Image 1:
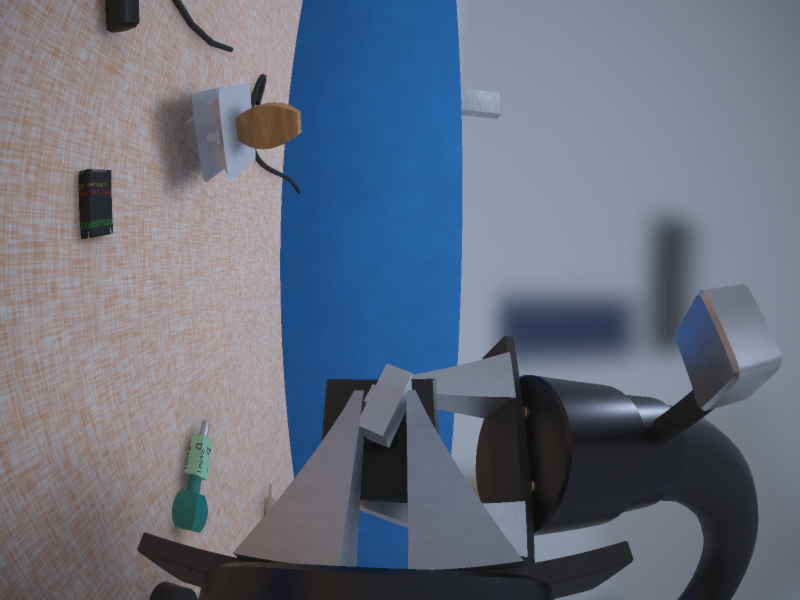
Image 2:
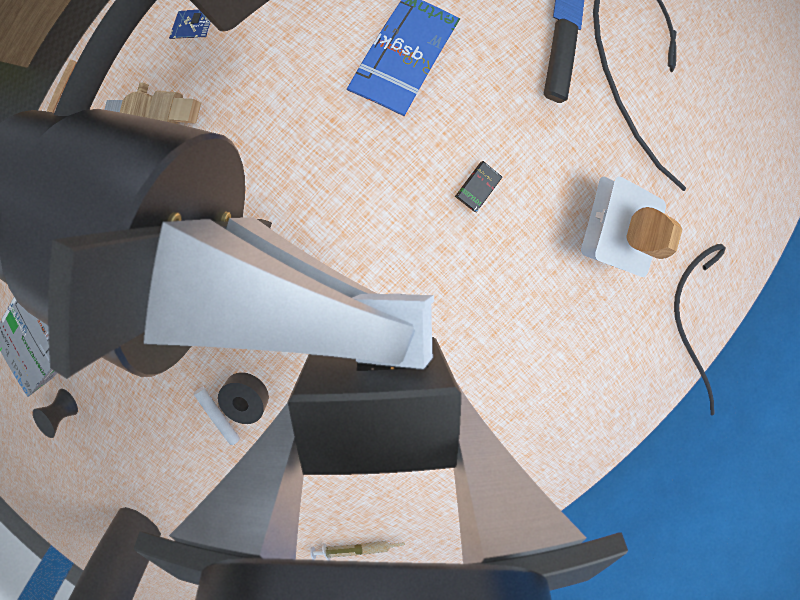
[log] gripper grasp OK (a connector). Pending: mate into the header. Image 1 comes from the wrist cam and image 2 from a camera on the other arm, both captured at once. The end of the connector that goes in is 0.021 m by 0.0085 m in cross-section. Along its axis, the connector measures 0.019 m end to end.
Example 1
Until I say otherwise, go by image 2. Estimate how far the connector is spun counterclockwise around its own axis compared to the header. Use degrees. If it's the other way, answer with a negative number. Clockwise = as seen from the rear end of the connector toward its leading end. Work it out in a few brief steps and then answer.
Across its leading end, its midline runs from (362,357) to (428,363)
Matched to the header, that would run from (359,362) to (429,358)
So it's rolled about 24° clockwise
Final answer: -24

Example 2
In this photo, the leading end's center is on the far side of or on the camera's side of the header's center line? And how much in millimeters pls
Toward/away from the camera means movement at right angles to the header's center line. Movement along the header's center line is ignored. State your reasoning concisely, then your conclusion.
Image 2: leading end at (394,360), header at (391,363)
Image 1: leading end at (390,417), header at (385,420)
Let g be the gap along the axis, d the offset away from image 2's camera, and s the offset to the right in image 2
s ≈ 0.8 mm
In image 2 it looks 0.7 mm out along the axis: 0.91 g + 0.41 d = 0.7
In image 1 it looks 1.9 mm across the axis (right is positive): -0.98 d + 0.18 s = 1.9
Solving: g = 1.6 mm, d = -1.8 mm
Final answer: Camera's side, 1.8 mm

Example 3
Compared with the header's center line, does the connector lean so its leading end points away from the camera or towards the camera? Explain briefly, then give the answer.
If it were straight, the connector would be seen about 66° from end-on
It's seen about 69° from end-on
Its rear end leans 69 - 66 = 3° away from the camera, so its leading end points towards the camera
Final answer: Towards

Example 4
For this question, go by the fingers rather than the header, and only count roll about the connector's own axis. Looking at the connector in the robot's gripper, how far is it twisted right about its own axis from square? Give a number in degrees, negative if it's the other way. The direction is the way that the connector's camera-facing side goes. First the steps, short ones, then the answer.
Across its leading end, its midline runs from (362,357) to (428,363)
Square in the fingers, that would run from (359,362) to (429,358)
So it's rolled about 24° left
Final answer: -24

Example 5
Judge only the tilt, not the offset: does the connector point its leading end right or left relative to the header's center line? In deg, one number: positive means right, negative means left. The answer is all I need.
0

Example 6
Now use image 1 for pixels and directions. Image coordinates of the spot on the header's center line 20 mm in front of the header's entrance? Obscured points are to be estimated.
(382,401)

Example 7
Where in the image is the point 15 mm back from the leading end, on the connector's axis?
(386,403)

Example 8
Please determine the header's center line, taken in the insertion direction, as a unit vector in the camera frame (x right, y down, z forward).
[0.01, 0.60, 0.80]

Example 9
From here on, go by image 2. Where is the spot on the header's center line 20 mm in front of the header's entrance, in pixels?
(389,299)

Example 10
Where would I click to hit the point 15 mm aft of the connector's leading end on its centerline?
(391,311)

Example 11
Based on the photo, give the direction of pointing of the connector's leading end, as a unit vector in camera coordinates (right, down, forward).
[0.04, 0.98, 0.19]

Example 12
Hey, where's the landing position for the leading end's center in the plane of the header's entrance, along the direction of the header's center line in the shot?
(394,365)

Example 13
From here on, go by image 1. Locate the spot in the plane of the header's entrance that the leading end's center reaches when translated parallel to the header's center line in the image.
(390,418)

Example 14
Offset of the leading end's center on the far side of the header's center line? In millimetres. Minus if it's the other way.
0.5
